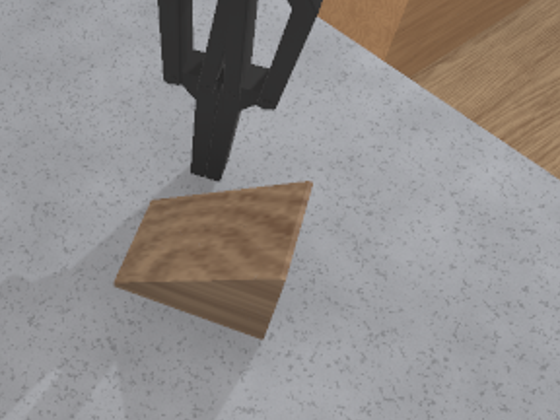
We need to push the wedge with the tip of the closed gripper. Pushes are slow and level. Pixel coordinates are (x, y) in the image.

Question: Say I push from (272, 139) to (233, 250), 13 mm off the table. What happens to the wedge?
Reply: It slides along with almost no turn.
